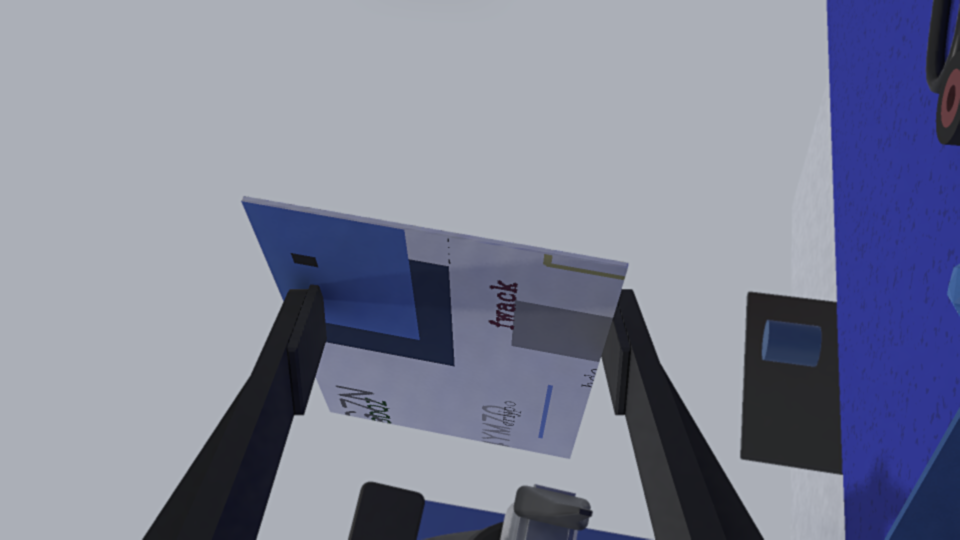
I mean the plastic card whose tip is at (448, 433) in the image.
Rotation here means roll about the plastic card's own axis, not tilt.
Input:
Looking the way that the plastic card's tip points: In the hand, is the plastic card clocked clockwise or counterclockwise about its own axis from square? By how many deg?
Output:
Clockwise, 11°
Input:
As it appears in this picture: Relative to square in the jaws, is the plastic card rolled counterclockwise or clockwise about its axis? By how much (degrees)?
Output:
Clockwise, 11°
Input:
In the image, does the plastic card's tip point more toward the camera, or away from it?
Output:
Away
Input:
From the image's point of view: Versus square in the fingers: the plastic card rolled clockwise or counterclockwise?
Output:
Clockwise
